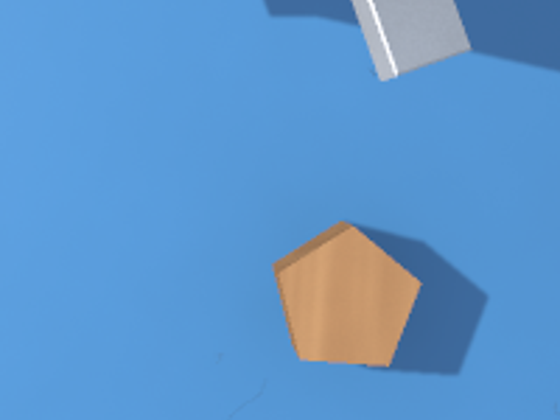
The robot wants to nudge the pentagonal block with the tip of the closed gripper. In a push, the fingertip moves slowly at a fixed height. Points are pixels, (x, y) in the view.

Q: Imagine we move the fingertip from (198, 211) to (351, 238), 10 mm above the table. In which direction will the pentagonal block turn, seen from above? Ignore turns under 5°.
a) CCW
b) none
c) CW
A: c
